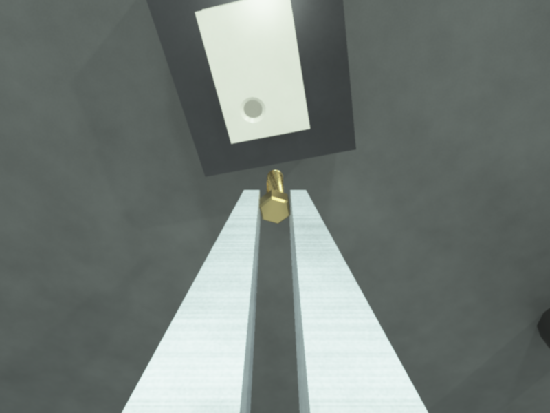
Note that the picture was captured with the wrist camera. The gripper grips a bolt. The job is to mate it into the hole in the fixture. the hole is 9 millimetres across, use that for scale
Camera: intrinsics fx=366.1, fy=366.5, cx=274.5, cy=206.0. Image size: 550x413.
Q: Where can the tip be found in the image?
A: (275, 176)
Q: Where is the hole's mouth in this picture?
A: (252, 110)
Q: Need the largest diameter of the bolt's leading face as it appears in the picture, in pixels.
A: 16 px
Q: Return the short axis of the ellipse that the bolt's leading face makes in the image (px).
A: 14 px
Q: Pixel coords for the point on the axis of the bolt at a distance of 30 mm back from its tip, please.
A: (275, 211)
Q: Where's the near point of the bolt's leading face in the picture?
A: (275, 169)
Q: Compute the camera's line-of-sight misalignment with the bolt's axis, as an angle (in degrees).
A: 29°
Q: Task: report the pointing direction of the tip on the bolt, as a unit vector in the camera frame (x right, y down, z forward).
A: [0.00, -0.56, 0.83]
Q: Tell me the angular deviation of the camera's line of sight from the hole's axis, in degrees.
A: 17°
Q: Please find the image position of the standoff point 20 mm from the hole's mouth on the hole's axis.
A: (250, 124)
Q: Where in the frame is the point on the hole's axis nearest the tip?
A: (251, 118)
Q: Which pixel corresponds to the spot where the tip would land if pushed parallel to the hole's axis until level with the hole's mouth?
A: (275, 165)
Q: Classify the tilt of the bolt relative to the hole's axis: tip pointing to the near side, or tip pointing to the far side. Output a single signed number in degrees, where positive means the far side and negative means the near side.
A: -2
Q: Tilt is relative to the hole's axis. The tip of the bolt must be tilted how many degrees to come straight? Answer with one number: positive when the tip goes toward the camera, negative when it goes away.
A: -2°
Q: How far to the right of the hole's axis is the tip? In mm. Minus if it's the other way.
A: 13
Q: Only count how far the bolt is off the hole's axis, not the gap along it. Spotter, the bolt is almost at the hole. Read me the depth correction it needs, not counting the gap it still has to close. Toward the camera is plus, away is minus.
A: +28 mm
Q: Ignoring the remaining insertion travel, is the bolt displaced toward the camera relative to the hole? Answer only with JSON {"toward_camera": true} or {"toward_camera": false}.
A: {"toward_camera": false}
